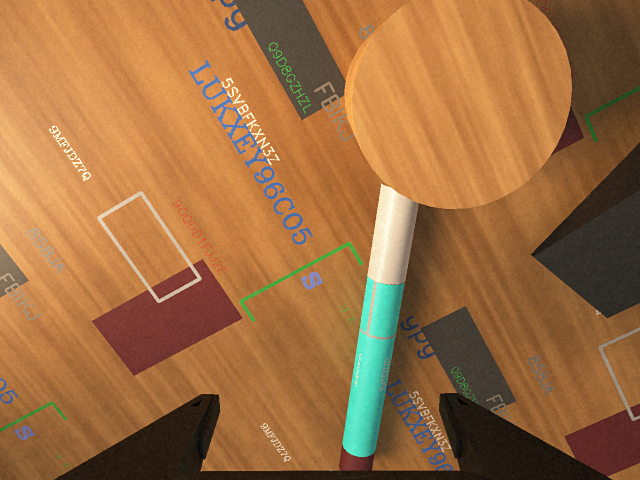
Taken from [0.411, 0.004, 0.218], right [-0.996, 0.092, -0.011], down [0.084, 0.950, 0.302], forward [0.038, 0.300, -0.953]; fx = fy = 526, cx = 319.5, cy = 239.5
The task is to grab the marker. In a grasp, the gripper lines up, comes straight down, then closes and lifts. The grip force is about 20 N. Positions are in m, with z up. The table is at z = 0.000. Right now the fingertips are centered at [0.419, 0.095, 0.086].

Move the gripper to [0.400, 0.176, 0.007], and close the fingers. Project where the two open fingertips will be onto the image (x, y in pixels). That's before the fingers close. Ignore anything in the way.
[314, 445] and [447, 444]

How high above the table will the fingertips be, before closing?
0.007 m

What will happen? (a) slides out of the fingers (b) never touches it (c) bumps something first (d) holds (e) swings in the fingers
d

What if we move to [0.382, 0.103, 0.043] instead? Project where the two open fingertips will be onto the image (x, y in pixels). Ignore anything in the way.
[342, 346] and [515, 345]

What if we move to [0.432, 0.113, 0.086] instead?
[185, 458] and [396, 457]

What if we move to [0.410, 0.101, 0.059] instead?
[261, 371] and [448, 370]
